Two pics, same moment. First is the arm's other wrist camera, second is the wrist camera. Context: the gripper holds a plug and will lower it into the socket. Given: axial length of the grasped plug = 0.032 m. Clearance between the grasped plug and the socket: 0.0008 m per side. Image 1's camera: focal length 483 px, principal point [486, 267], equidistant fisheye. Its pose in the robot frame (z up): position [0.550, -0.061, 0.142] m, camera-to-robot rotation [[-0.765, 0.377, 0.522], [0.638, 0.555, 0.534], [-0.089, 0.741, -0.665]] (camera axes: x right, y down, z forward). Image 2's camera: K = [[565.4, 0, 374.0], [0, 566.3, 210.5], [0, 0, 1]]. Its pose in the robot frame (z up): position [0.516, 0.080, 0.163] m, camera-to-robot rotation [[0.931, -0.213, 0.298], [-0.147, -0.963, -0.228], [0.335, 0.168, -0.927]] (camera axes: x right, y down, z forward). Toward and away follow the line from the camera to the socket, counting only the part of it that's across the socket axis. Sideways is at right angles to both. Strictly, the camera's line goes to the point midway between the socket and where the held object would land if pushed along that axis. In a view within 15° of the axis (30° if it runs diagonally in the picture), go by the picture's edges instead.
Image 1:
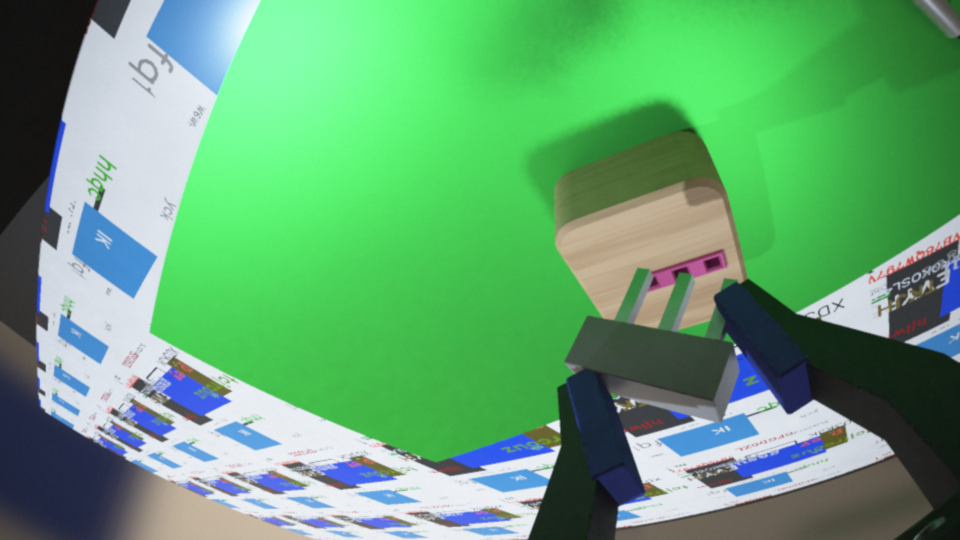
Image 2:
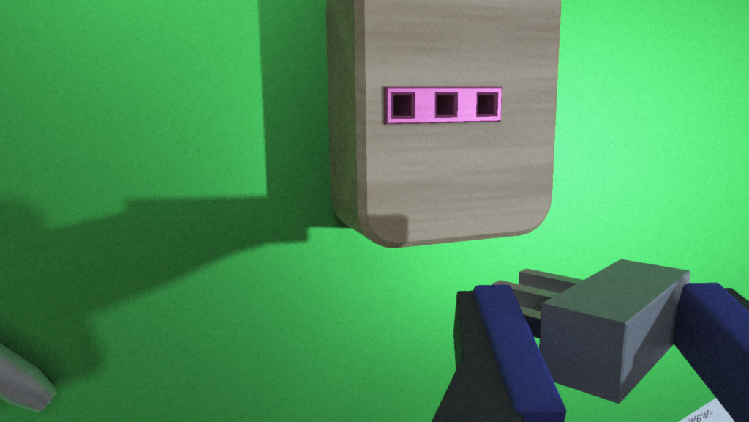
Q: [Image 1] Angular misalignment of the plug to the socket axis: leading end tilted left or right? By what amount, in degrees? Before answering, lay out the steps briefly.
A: Leading end at [687, 277]
30 mm back along its center line: [645, 384]
If it were straight, that would be at [709, 383]
The difference has a component of 64.1 px left
At about 4.48 px/mm, that's 64.1 / 4.48 = 14.3 mm
Its rear end leans asin(14.3 / 30) = 28° that way, so its leading end points right
Answer: 28 degrees right

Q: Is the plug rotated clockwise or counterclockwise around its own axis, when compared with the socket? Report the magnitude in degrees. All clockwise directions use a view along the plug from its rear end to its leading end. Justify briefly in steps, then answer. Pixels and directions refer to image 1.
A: Across its leading end, its midline runs from [639, 271] to [739, 284]
Matched to the socket, that would run from [639, 272] to [738, 283]
So it's rolled about 1° clockwise
Answer: 1 degree clockwise

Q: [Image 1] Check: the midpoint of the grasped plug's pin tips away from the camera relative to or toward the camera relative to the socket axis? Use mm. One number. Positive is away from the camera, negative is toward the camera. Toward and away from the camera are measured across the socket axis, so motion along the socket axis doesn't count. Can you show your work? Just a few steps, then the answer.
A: Image 1: leading end at [687, 277], socket at [681, 274]
Image 2: leading end at [495, 290], socket at [446, 104]
Let g be the gap along the axis, d the offset away from image 1's camera, and s the offset to the right in image 1
s ≈ 1.4 mm
In image 1 it looks 1.2 mm out along the axis: 0.77 g + 0.64 d = 1.2
In image 2 it looks 38.6 mm across the axis (down is positive): -1.0 d - 0.09 s = 38.6
Solving: g = 33.7 mm, d = -38.7 mm
Answer: -38.7

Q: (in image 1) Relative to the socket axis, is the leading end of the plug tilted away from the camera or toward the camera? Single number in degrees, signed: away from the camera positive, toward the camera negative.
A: -2

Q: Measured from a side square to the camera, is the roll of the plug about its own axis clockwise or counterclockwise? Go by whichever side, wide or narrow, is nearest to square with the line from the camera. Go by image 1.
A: counterclockwise
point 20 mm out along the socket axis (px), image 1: [691, 319]
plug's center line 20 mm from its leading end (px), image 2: [589, 312]
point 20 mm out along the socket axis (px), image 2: [486, 104]
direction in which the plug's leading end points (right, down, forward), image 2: [-0.75, -0.12, 0.66]
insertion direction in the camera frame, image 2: [-0.34, -0.17, 0.93]
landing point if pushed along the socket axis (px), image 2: [428, 252]
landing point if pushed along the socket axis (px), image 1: [664, 192]
